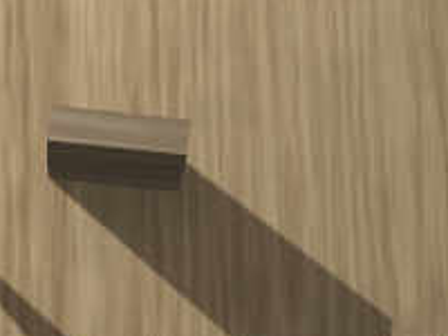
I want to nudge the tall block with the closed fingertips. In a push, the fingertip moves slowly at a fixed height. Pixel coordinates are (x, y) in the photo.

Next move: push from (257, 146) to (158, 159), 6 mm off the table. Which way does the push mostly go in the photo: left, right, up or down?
left

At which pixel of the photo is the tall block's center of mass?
(116, 149)

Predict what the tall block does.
It slides along with almost no turn.
